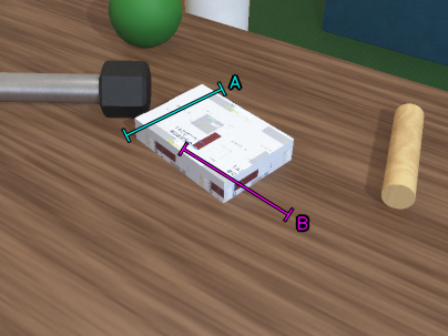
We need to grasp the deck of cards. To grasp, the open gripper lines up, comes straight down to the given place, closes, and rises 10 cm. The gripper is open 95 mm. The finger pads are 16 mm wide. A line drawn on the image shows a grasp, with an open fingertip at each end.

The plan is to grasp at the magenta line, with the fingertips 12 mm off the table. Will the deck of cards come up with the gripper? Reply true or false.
false
